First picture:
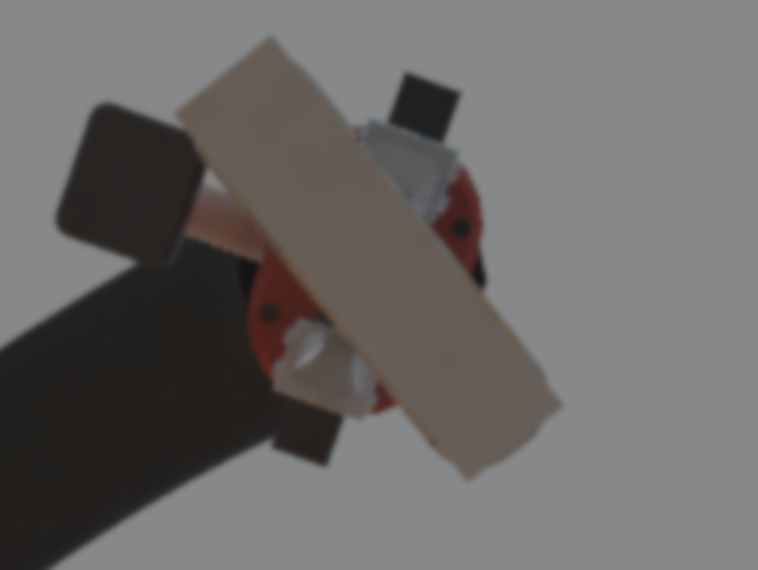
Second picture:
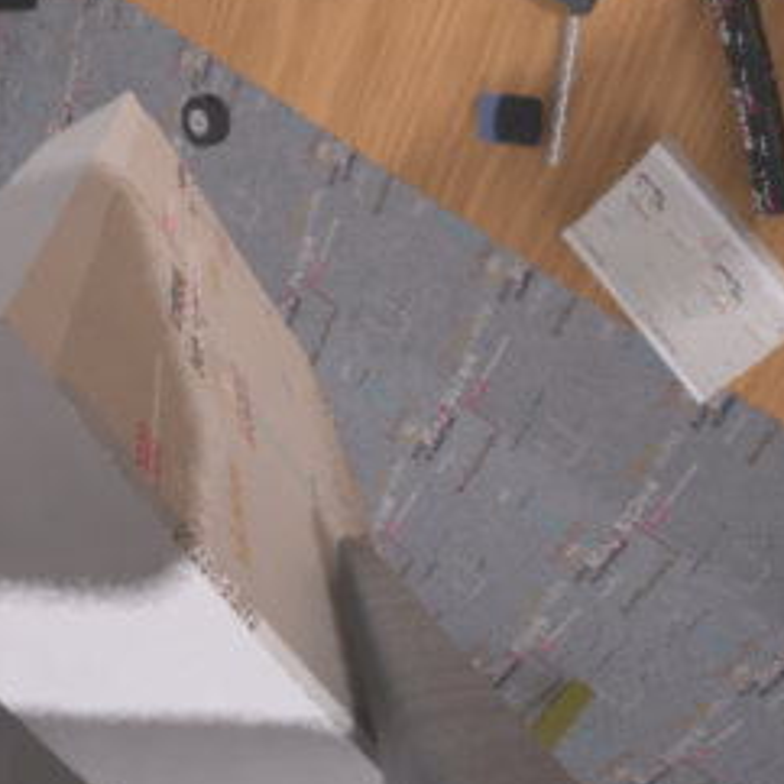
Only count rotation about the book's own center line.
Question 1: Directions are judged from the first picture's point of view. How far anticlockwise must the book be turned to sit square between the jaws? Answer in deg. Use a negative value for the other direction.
31
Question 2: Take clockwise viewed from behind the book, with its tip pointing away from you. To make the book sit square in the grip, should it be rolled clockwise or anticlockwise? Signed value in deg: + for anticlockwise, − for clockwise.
-31
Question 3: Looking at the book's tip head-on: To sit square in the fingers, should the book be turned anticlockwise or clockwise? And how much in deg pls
anticlockwise, 31°
